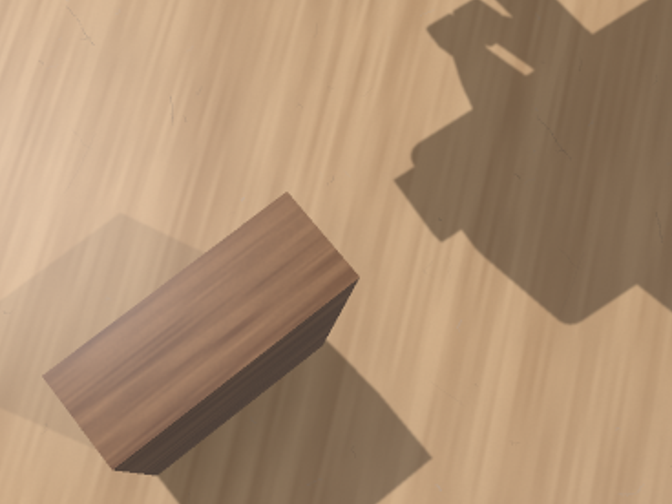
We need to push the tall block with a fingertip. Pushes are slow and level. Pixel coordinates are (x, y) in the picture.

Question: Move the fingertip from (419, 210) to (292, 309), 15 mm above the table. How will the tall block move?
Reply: It slides along with almost no turn.
